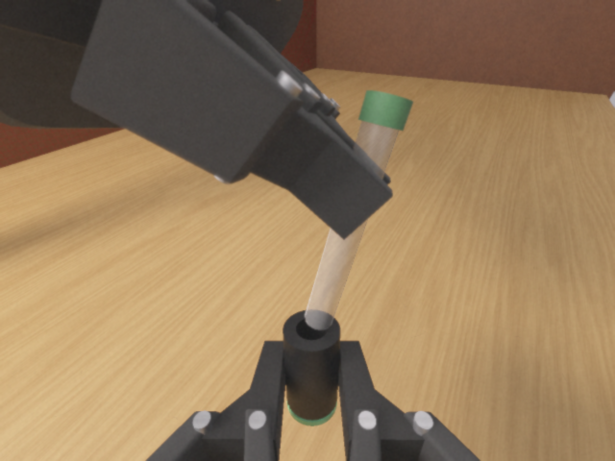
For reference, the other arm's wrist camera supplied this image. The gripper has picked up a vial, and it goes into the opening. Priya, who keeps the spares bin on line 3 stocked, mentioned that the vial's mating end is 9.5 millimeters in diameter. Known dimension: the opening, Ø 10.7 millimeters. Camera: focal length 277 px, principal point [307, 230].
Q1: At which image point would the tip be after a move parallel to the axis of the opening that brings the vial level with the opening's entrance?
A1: [317, 324]
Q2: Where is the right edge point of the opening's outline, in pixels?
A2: [327, 328]
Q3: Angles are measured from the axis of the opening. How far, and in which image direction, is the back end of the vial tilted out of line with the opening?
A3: 14° to the right
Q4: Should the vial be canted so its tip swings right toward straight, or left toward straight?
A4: Right
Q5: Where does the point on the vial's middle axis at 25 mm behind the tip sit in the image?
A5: [337, 258]
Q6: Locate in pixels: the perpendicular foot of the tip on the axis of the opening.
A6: [311, 324]
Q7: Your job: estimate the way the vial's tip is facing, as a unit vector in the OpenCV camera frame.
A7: [-0.23, 0.89, 0.40]
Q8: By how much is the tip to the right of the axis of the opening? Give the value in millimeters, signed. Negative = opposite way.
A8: 2.1
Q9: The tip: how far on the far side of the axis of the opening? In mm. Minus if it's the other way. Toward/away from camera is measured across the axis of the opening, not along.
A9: 1.7
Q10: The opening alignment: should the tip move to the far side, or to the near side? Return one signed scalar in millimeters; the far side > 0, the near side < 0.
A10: -1.7
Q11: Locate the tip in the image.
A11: [317, 320]
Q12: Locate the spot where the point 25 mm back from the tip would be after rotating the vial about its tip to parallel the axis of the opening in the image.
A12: [318, 255]
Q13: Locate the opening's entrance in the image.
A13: [311, 328]
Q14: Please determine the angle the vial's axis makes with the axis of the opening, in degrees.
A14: 14
